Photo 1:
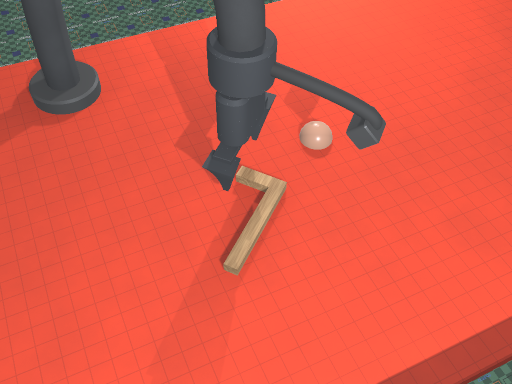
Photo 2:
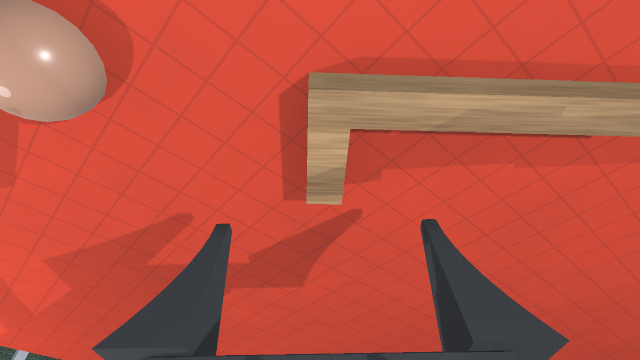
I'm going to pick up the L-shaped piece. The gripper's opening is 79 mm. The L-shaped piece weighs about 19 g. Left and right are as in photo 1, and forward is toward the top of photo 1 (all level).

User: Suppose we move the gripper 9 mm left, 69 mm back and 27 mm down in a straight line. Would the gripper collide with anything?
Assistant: Yes
